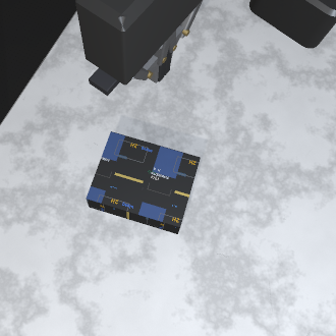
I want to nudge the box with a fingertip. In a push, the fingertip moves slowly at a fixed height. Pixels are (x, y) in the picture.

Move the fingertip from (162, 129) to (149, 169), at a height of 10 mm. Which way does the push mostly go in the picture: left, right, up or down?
down

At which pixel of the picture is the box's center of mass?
(144, 182)

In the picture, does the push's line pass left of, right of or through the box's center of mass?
Through it

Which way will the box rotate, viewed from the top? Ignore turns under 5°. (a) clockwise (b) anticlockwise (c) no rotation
c
